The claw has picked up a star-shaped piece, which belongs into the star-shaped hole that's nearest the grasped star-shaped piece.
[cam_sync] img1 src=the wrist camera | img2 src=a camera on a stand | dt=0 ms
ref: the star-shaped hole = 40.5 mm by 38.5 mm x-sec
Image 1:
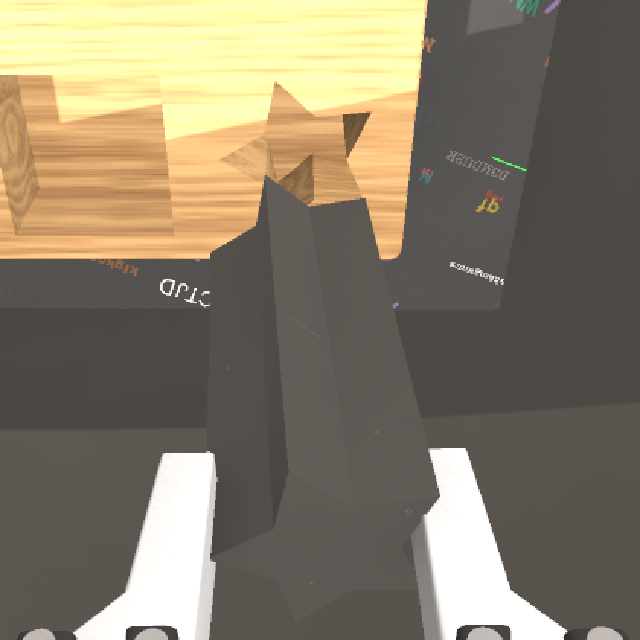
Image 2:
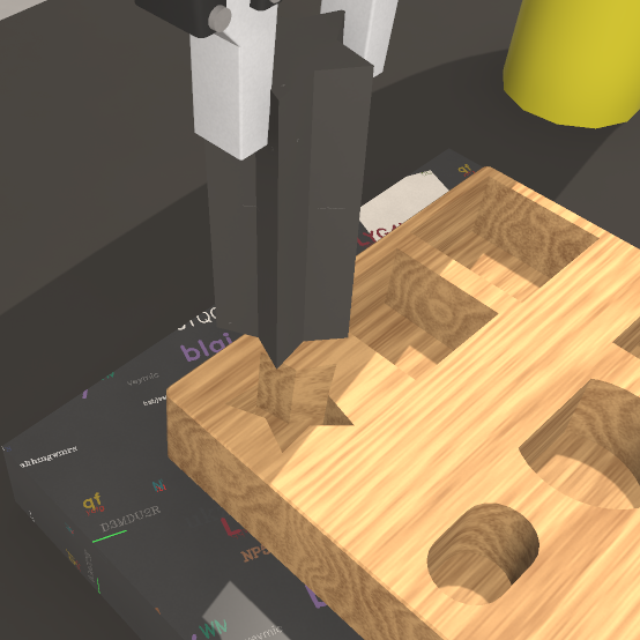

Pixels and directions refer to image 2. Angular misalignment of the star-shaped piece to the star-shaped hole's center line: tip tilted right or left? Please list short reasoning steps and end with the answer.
Tip at [283, 316]
50 mm back along its center line: [285, 186]
If it were straight, that would be at [299, 183]
The difference has a component of 12.7 px left
At about 3.93 px/mm, that's 12.7 / 3.93 = 3.2 mm
Its back end leans asin(3.2 / 50) = 4° that way, so its tip points right
Final answer: right

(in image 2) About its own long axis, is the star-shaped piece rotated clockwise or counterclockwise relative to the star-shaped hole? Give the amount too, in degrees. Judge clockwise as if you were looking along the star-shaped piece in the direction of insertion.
counterclockwise, 2°

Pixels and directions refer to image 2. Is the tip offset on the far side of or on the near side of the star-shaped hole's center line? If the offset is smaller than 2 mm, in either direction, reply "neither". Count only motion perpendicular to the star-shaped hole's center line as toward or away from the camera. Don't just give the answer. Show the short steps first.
Image 2: tip at [283, 316], star-shaped hole at [291, 398]
Image 1: tip at [295, 247], star-shaped hole at [301, 159]
Let g be the gap along the axis, d the offset away from image 2's camera, and s the offset to the right in image 2
s ≈ -5.5 mm
In image 2 it looks 23.5 mm out along the axis: 0.62 g + 0.78 d + 0.01 s = 23.5
In image 1 it looks -1.6 mm across the axis (right is positive): -0.8 d - 0.6 s = -1.6
Solving: g = 30.3 mm, d = 6.1 mm
Final answer: far side

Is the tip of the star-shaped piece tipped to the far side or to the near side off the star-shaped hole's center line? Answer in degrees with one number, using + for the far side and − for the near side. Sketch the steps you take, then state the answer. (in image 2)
Tip at [283, 316]
50 mm back along its center line: [285, 186]
If it were straight, that would be at [299, 183]
The difference has a component of 4.1 px to the near side
At about 2.48 px/mm, that's 4.1 / 2.48 = 1.7 mm
Its back end leans asin(1.7 / 50) = 2° that way, so its tip points to the far side
Final answer: +2
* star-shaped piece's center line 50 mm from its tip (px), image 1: [311, 385]
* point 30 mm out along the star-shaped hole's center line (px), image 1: [301, 216]
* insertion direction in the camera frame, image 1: [0.03, -0.65, 0.76]
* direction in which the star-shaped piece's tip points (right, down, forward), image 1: [-0.03, -0.68, 0.74]
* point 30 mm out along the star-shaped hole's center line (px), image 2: [300, 334]
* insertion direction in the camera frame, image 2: [0.00, 0.67, 0.74]
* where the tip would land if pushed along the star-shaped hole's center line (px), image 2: [276, 381]
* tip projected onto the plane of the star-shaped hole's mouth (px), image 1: [295, 188]

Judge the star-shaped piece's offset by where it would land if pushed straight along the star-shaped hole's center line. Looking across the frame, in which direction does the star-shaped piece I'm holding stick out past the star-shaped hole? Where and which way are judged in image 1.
To the left.

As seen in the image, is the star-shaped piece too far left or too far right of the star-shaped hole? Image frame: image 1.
Too far left
